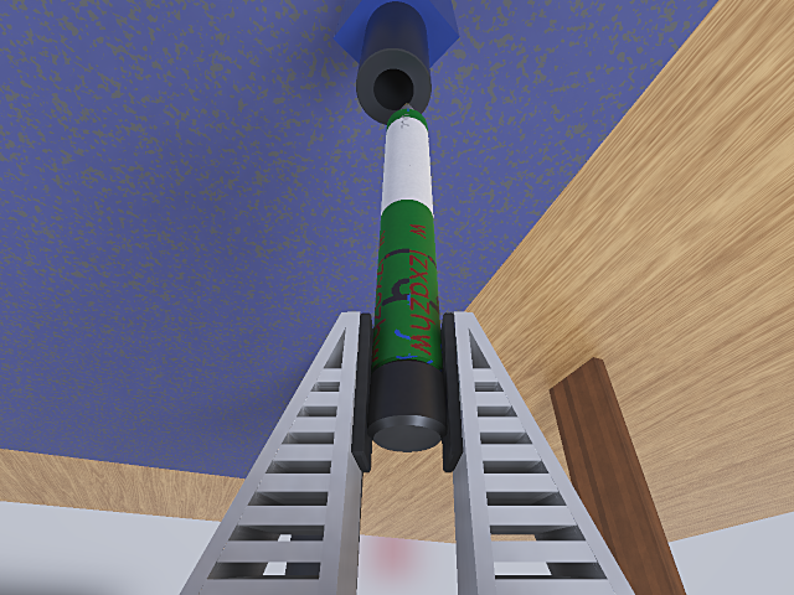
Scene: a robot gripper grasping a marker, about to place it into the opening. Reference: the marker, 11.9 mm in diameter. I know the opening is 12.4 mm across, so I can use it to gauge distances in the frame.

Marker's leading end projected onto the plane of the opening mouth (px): (407, 103)
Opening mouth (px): (393, 90)
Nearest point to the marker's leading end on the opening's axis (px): (393, 92)
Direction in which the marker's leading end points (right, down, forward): [0.00, -0.76, 0.65]
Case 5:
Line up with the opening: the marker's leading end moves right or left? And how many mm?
Left, 4.2 mm
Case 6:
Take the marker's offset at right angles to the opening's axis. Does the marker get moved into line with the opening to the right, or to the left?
left
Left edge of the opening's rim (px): (373, 89)
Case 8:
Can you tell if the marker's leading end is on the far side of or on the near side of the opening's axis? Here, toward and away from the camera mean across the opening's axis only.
Far side
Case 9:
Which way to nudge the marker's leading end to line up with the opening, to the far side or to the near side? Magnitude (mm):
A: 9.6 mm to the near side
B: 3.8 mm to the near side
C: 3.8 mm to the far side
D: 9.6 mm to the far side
B
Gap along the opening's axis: 1.3 mm
